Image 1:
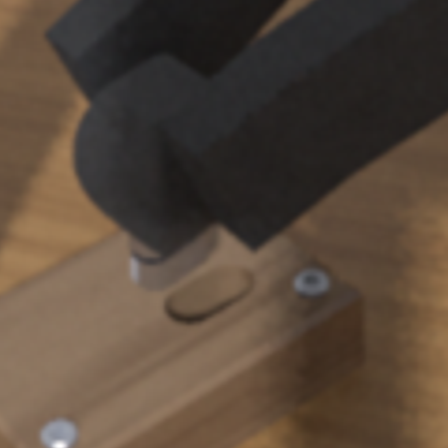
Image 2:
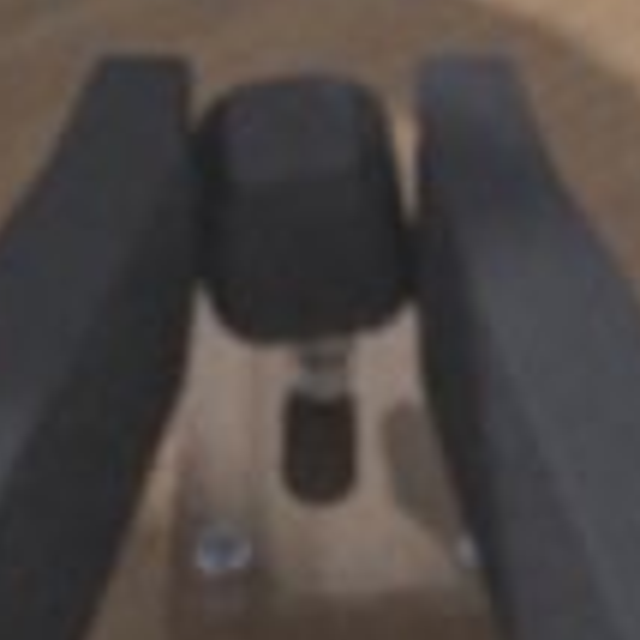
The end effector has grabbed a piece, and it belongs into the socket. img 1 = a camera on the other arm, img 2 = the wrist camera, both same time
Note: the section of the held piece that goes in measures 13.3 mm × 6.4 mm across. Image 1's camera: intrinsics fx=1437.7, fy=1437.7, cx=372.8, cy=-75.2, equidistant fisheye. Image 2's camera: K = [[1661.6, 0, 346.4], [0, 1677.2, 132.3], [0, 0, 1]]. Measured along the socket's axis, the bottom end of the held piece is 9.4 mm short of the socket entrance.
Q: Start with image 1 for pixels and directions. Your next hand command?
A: Tilt the piece's upper end 2° to the left and 4° further from the camera, pivoting on its tip. Twist it 7° clockwise, as seen from its upper end. Move the piece 5 mm to the right and 3 mm further from the camera. Then push it straight in.

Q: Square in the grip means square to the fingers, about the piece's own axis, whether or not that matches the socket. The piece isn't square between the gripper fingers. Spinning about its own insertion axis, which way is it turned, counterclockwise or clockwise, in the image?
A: counterclockwise

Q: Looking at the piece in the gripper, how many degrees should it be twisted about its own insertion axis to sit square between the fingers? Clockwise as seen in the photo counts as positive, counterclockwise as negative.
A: 7°

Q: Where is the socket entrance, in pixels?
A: (209, 293)

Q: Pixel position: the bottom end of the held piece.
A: (172, 264)

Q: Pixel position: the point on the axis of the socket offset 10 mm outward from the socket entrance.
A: (203, 245)

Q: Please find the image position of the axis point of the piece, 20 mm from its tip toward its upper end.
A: (164, 165)

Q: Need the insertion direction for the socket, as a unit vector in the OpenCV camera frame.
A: [0.01, 0.86, 0.51]

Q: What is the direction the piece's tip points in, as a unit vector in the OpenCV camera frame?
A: [-0.03, 0.83, 0.55]

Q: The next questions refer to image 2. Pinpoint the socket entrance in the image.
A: (320, 439)

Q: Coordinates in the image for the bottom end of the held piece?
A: (322, 343)

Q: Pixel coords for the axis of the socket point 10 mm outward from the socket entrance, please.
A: (318, 388)

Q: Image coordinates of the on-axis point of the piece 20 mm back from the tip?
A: (304, 223)

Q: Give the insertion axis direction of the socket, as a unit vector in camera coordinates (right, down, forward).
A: [0.00, 0.64, 0.77]

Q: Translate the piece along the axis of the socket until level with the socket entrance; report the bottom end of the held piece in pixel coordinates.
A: (323, 392)

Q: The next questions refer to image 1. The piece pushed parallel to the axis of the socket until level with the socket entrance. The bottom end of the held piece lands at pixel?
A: (179, 309)
